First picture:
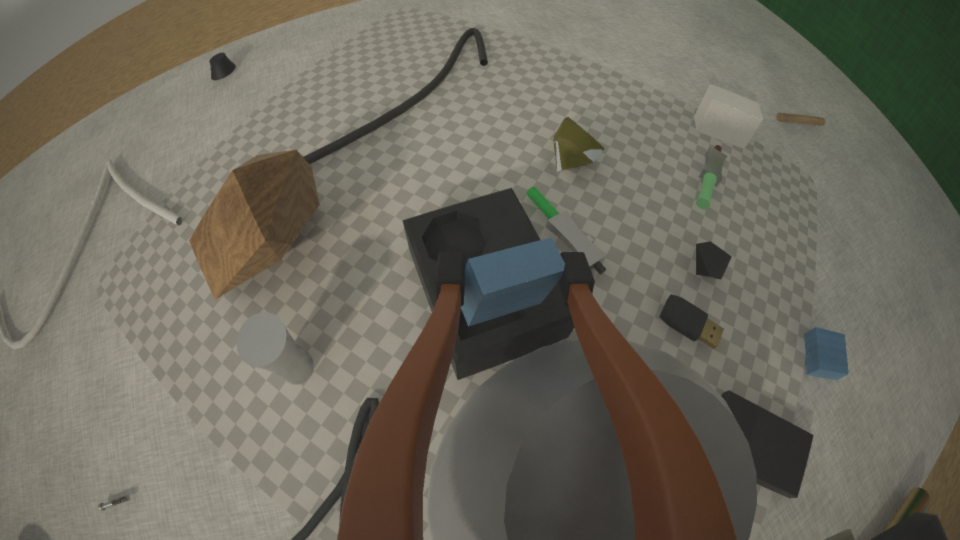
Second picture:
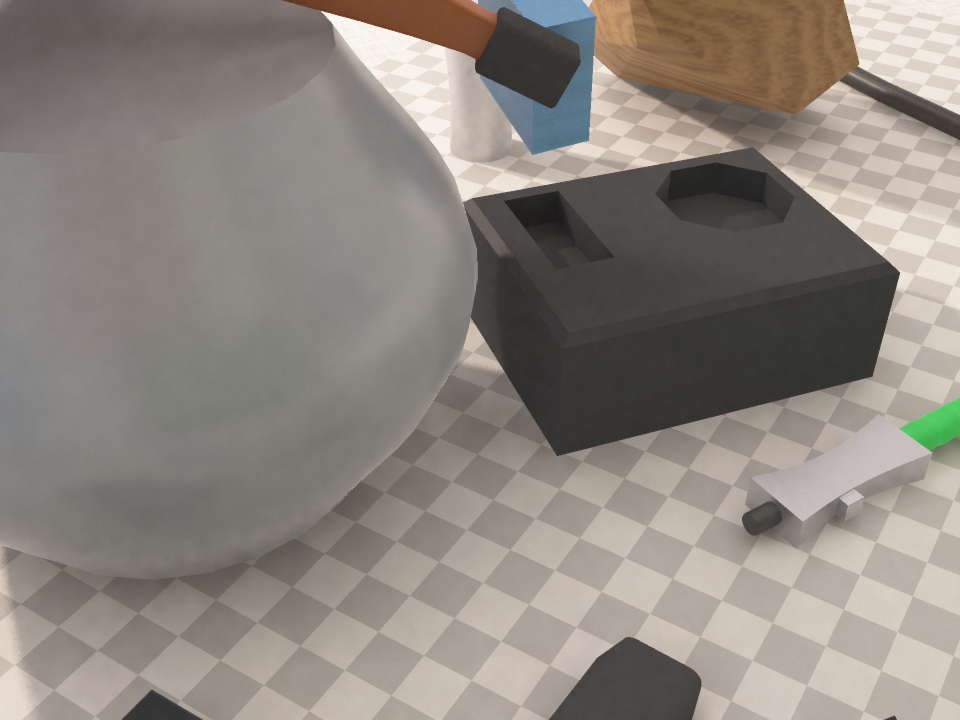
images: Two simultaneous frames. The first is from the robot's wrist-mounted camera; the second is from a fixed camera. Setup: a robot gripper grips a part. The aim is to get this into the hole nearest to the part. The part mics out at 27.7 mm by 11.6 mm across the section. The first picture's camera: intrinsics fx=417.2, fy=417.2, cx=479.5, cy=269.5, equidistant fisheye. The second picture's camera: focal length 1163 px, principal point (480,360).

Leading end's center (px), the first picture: (499,299)
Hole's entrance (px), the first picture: (488,314)
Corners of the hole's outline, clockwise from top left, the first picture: (449,312), (514,290), (526,316), (460,340)
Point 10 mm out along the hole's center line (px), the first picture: (489,305)
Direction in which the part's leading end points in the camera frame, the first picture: [-0.18, 0.45, 0.87]
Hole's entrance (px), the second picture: (557,228)
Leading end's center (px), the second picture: (532,108)
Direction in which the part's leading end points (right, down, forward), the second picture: [0.02, 0.68, 0.73]
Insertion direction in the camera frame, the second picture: [0.00, 0.79, 0.61]
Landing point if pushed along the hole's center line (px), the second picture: (528,234)
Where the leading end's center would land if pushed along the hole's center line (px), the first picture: (495,328)
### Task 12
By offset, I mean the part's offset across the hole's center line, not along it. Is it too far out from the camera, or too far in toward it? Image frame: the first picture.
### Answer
Too far in toward the camera, 6 mm.
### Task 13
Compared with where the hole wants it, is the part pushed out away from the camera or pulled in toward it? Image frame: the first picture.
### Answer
Pulled in
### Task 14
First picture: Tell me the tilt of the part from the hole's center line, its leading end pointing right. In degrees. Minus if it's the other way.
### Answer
-9
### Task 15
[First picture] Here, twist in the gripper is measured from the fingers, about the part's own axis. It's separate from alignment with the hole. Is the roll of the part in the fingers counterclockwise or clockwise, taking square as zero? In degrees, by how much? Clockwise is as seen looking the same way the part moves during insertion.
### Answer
Counterclockwise, 22 degrees
